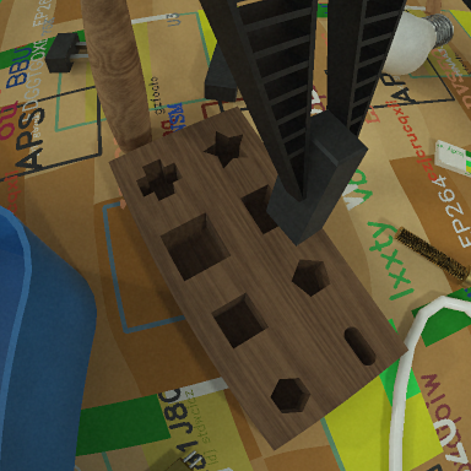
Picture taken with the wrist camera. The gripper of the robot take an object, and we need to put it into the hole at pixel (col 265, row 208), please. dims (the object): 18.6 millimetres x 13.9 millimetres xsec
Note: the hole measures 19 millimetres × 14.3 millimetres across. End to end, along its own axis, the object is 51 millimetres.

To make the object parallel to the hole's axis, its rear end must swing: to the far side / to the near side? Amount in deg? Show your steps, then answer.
If it were straight, the object would be seen about 25° from end-on
It's seen about 33° from end-on
Its rear end leans 33 - 25 = 8° to the far side, so its tip points to the near side
Answer: near side, 8°
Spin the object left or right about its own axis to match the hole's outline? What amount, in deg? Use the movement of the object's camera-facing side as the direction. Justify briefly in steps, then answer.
Across its tip, its midline runs from (280, 206) to (307, 236)
Matched to the hole, that would run from (281, 205) to (305, 237)
So it's rolled about 6° right
Answer: left, 6°
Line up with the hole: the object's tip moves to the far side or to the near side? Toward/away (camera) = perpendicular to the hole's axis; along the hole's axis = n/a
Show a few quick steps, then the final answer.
Tip at (293, 221), hole at (265, 208)
Gap along the axis ≈ 9.0 mm
Pushed straight in, it lands at (289, 229)
Its miss has a component of 12.1 px to the near side
Scale that way ≈ 2.16 px/mm
Offset = 12.1 / 2.16 = 5.6 mm
Answer: far side
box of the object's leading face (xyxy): [268, 199, 318, 244]
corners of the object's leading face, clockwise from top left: (268, 213), (291, 199), (318, 229), (295, 244)
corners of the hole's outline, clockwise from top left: (240, 198), (268, 184), (291, 219), (263, 234)
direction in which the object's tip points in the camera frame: [-0.29, 0.54, 0.79]
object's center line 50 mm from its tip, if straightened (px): (324, 152)
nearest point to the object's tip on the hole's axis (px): (268, 199)
